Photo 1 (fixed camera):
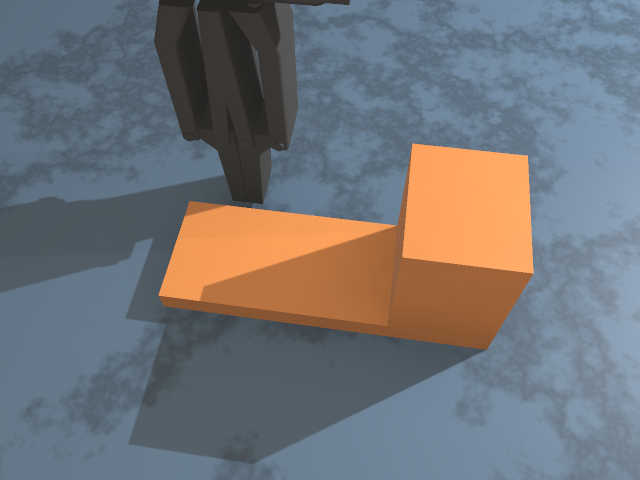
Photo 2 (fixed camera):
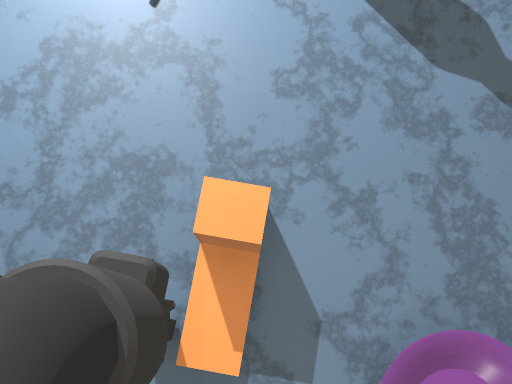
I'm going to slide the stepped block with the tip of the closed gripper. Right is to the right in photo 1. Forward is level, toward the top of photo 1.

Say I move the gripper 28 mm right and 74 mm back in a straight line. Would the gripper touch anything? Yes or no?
Yes
